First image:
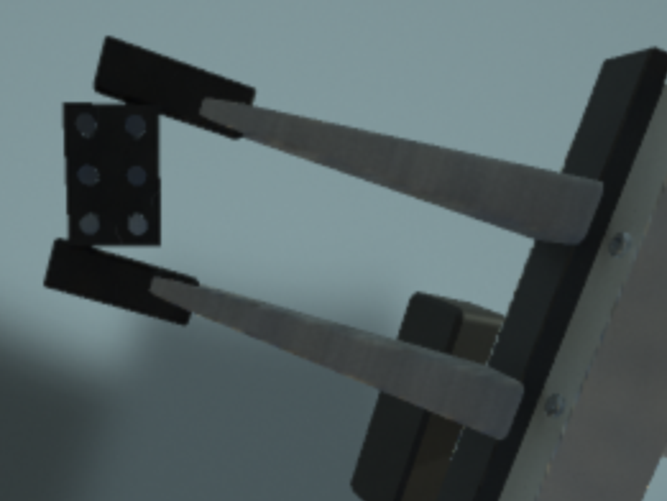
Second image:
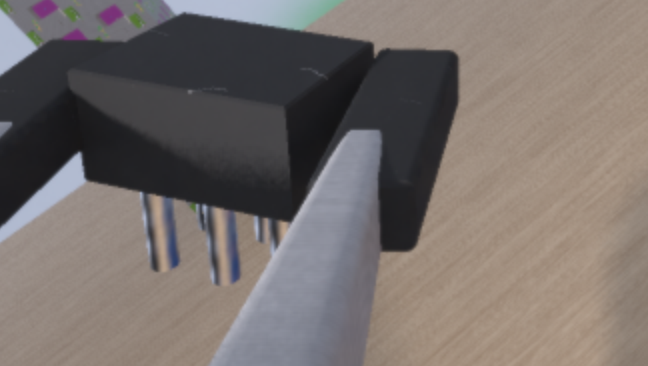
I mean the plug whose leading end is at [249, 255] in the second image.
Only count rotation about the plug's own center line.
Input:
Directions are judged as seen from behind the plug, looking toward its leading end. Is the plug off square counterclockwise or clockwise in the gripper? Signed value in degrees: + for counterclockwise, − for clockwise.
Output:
-17
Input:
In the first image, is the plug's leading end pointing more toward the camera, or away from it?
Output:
toward
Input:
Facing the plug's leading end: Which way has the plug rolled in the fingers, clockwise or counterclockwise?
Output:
counterclockwise
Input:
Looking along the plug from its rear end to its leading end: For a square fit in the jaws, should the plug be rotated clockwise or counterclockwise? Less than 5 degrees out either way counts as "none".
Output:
counterclockwise
